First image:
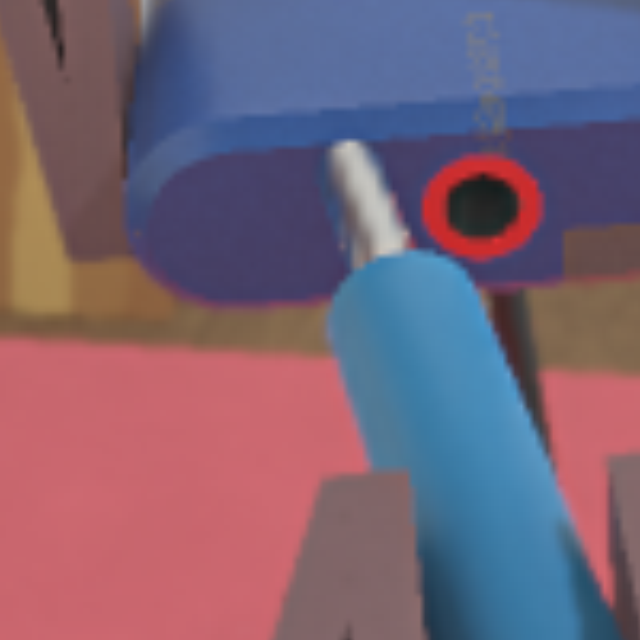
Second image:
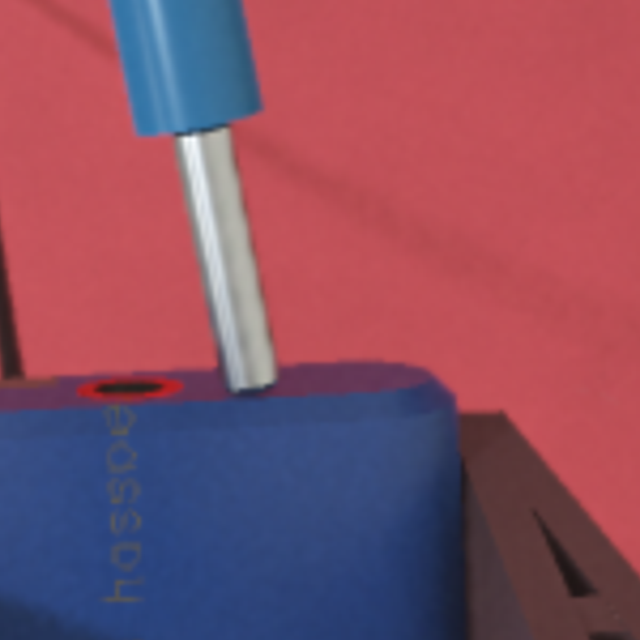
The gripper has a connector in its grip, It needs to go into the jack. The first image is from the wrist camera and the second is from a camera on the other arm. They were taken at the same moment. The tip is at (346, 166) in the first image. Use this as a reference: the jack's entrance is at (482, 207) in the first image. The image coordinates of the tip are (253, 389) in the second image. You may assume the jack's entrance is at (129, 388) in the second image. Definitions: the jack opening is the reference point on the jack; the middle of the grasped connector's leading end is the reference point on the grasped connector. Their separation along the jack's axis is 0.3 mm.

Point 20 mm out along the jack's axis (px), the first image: (507, 397)
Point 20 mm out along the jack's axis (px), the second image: (114, 93)
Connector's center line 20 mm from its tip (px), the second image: (193, 91)
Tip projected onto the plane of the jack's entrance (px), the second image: (253, 393)
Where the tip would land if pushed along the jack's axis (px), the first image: (346, 163)
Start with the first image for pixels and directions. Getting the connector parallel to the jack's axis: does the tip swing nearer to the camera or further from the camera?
Nearer
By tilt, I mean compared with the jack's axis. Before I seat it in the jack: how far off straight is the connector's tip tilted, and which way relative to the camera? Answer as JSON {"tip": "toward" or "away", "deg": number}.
{"tip": "away", "deg": 1.7}
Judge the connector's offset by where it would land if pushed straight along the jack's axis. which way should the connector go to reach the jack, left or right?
right
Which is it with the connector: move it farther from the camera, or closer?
Move it farther from the camera, 3.9 mm.
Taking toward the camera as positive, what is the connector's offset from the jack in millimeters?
3.9 mm
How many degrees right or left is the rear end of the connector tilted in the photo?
8.6° right.
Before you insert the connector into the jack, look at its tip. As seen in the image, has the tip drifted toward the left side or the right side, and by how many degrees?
The left side, 8.6 degrees
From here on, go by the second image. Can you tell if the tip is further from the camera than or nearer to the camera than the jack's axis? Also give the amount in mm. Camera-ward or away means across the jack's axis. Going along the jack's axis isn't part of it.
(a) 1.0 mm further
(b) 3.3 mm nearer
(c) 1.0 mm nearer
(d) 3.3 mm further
b
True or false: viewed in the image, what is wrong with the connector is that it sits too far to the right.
True
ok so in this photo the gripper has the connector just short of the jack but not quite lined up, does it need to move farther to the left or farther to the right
farther to the left
